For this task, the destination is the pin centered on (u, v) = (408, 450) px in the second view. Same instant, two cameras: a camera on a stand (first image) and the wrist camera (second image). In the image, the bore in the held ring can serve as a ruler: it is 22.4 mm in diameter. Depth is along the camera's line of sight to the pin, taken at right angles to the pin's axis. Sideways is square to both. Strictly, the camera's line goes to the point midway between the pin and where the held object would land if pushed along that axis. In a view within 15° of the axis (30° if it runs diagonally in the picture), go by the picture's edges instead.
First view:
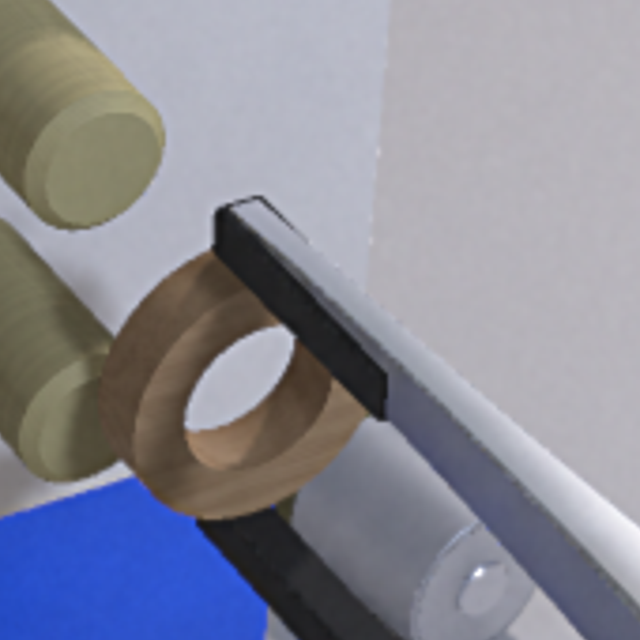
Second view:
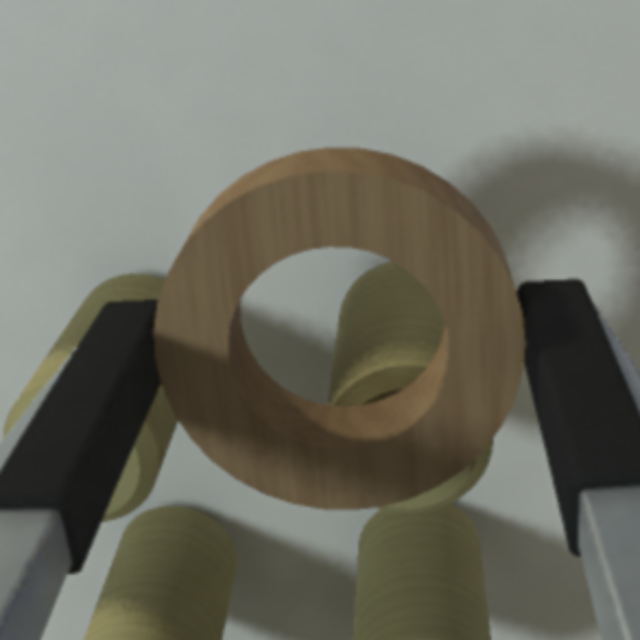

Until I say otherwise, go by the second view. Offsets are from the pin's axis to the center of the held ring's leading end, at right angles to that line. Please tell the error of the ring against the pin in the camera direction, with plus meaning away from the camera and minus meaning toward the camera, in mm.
-17 mm
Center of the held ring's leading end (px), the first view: (222, 358)
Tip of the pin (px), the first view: (94, 427)
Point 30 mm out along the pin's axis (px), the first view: (208, 556)
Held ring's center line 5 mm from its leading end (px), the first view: (241, 379)
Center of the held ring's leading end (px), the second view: (342, 314)
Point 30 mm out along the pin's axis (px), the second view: (411, 609)
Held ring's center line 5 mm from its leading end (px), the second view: (340, 333)
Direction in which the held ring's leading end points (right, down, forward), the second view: [-0.03, -0.38, 0.93]
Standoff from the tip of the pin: 2 mm
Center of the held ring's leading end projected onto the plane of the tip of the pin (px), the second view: (343, 309)
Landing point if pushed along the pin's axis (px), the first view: (216, 352)
